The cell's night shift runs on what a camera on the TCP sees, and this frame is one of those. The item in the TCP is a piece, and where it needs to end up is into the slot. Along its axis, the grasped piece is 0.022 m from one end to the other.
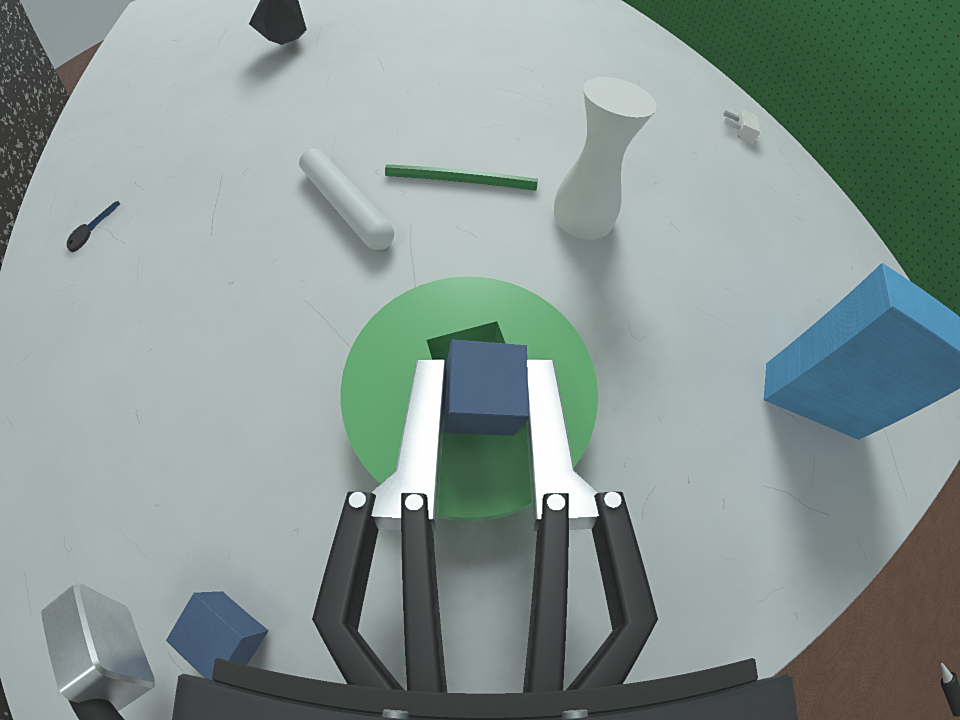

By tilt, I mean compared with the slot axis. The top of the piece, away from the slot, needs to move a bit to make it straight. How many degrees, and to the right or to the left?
7.0° to the left

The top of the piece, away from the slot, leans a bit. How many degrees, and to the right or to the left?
7.0° to the right

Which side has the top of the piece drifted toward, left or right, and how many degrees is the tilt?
Right, 7.0°

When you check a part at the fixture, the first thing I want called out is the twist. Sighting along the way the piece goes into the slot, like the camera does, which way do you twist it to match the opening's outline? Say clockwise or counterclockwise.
counterclockwise

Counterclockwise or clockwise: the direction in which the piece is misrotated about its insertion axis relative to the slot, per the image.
clockwise

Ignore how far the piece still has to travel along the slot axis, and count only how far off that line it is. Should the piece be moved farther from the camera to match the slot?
Yes

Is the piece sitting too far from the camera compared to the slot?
No

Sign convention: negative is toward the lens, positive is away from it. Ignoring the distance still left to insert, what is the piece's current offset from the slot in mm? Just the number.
-15.4

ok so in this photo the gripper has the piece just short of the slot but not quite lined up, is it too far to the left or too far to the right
too far to the right

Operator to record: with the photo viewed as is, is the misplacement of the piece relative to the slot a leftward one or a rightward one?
Rightward

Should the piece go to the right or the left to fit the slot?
It should go to the left.
